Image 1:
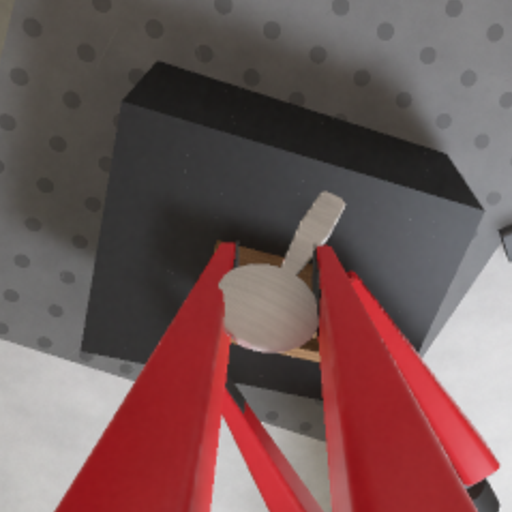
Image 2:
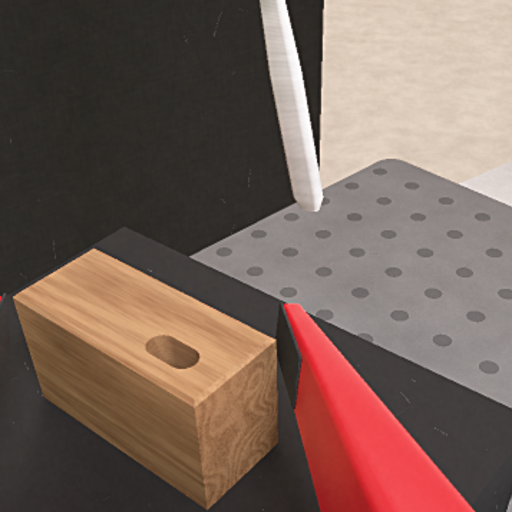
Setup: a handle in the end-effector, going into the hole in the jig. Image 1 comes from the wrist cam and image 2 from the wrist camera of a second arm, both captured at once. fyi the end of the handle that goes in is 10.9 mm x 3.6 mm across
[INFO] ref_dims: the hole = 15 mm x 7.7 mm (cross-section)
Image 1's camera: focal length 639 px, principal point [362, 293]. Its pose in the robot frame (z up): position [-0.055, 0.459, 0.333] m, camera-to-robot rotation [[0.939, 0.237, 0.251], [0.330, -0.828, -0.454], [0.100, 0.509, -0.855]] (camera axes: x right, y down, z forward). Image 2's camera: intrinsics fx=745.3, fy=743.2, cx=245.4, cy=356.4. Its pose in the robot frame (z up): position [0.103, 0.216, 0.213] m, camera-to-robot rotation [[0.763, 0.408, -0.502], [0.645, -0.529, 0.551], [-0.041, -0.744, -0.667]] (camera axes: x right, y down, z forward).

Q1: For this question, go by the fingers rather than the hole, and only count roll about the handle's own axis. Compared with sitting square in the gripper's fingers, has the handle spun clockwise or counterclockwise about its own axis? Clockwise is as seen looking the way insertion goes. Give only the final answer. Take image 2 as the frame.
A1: clockwise
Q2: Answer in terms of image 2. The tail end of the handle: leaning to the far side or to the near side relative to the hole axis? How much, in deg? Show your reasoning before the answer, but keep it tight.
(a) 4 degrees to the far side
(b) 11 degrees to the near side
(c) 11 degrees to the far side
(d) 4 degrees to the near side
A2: If it were straight, the handle would be seen about 59° from end-on
It's seen about 70° from end-on
Its tail end leans 70 - 59 = 11° to the far side, so its leading end points to the near side
Final answer: c
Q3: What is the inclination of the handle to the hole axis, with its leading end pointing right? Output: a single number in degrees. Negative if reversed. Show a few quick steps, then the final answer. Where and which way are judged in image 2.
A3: Leading end at [310, 209]
50 mm back along its center line: [277, 31]
If it were straight, that would be at [313, 35]
The difference has a component of 33.5 px left
At about 3.91 px/mm, that's 33.5 / 3.91 = 8.6 mm
Its tail end leans asin(8.6 / 50) = 10° that way, so its leading end points right
Final answer: 10
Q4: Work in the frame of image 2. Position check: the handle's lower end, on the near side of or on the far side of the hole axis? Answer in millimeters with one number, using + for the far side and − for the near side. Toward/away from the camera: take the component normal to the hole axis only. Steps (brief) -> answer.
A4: Image 2: leading end at [310, 209], hole at [172, 351]
Image 1: leading end at [334, 197], hole at [309, 343]
Let g be the gap along the axis, d the offset away from image 2's camera, and s the offset to the right in image 2
s ≈ 38.1 mm
In image 2 it looks 36.0 mm out along the axis: 0.76 g + 0.65 d - 0.09 s = 36.0
In image 1 it looks -56.5 mm out along the axis: 0.57 g - 0.76 d - 0.31 s = -56.5
Solving: g = 1.0 mm, d = 59.5 mm
Final answer: 59.5
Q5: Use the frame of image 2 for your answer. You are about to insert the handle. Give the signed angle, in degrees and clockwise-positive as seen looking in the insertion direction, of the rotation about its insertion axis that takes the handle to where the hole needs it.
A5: -7°
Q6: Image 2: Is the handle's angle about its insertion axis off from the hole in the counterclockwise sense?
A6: No.
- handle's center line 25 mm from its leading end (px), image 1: [322, 217]
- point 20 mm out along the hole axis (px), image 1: [311, 370]
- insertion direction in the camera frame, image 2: [0.04, 0.74, 0.67]
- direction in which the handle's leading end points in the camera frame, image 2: [0.22, 0.84, 0.50]
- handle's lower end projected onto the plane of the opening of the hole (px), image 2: [310, 212]
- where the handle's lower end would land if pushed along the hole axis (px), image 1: [334, 196]
